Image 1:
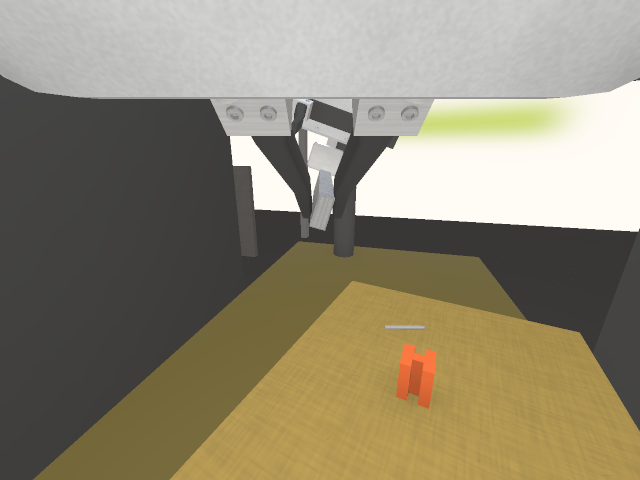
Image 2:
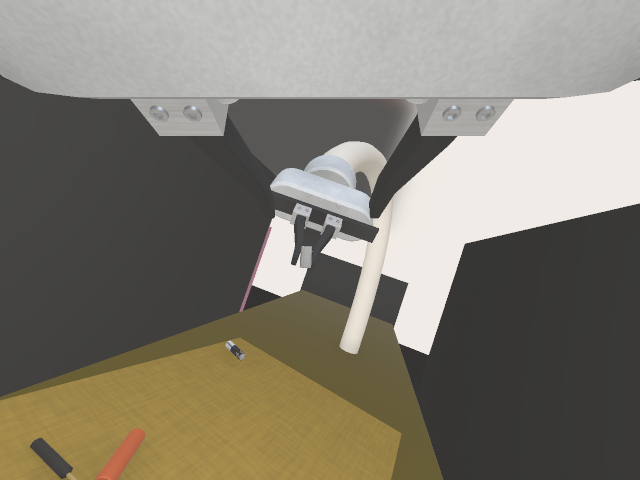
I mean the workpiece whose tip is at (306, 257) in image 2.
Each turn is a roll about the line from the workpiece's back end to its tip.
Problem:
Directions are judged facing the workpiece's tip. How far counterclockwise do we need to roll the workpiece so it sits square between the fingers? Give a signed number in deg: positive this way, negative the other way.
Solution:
-16.3
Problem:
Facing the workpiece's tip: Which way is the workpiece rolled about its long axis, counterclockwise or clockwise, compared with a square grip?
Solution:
Counterclockwise
